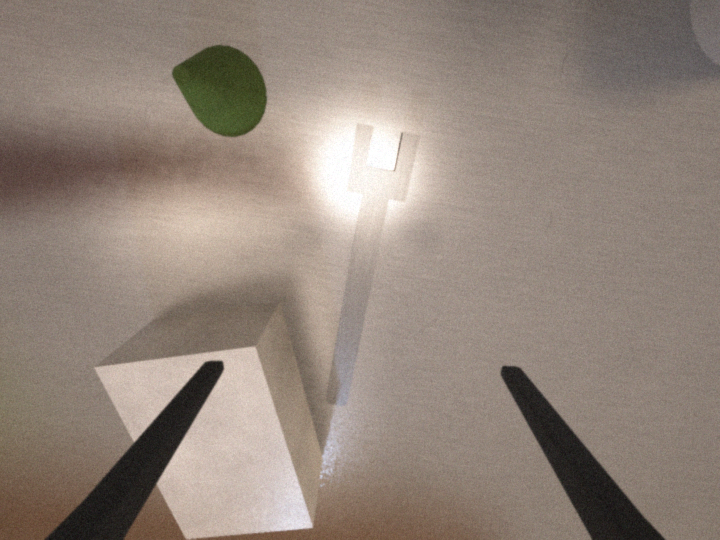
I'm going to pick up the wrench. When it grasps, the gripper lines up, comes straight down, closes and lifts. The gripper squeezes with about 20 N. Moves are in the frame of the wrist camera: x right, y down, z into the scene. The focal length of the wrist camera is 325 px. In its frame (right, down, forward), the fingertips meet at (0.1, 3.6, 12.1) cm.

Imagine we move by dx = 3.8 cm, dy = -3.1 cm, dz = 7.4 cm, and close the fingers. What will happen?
It's held firmly, and lifts cleanly.

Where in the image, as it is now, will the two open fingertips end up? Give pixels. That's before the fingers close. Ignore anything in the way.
(338, 278) and (510, 281)
